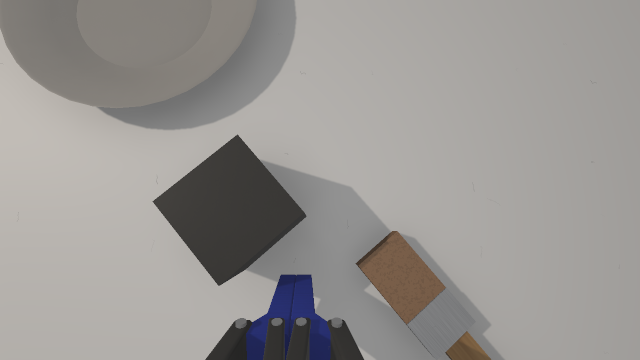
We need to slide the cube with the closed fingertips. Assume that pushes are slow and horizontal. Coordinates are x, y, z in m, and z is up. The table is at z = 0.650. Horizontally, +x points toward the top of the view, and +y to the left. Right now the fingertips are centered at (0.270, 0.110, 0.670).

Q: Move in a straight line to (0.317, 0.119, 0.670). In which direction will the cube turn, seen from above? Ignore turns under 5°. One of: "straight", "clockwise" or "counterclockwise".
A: counterclockwise
